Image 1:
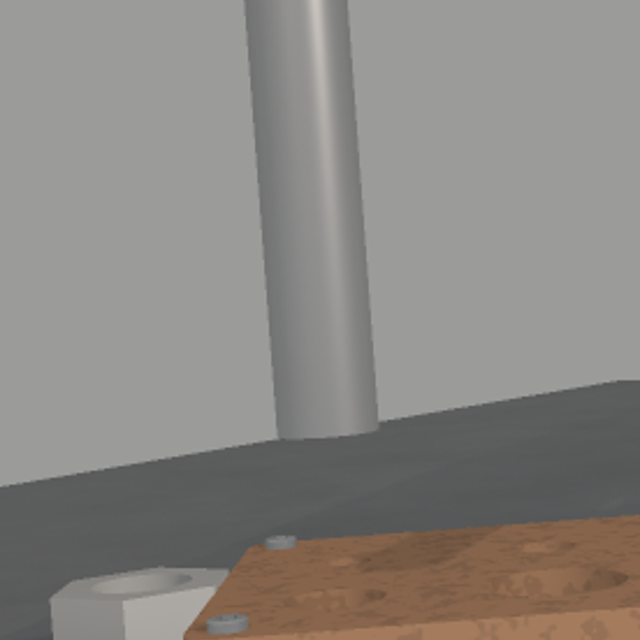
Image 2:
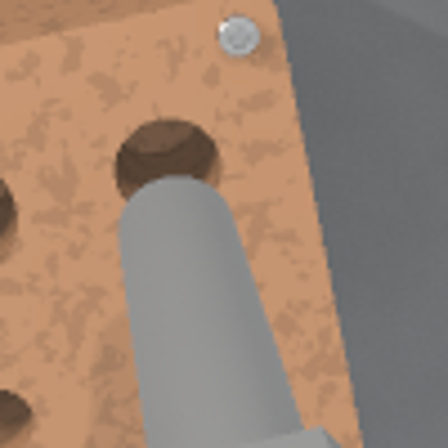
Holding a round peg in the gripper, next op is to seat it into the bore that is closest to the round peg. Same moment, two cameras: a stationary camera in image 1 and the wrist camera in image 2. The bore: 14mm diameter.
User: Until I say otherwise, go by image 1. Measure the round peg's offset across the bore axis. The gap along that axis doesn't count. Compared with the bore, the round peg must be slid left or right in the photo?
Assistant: Left
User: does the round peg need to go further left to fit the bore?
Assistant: yes
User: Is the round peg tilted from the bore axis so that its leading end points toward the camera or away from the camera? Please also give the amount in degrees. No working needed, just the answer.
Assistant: 0°
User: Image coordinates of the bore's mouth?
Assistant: [334, 598]
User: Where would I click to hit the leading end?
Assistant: [328, 432]
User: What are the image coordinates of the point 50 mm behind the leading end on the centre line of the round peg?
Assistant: [300, 61]
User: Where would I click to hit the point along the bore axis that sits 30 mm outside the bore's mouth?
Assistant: [318, 378]
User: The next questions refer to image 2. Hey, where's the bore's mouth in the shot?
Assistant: [168, 169]
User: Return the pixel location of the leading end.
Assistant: [176, 231]
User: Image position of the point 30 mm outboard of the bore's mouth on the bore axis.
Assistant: [189, 255]
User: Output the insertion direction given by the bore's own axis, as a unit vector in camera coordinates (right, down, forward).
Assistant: [-0.04, -0.32, 0.95]
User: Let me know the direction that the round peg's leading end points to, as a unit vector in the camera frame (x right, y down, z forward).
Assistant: [-0.04, -0.32, 0.95]
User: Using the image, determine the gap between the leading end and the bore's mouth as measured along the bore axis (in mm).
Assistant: 22.6 mm
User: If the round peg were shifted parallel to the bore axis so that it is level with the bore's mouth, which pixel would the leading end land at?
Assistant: [161, 169]
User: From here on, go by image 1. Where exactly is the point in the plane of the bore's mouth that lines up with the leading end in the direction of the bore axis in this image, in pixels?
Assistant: [340, 598]
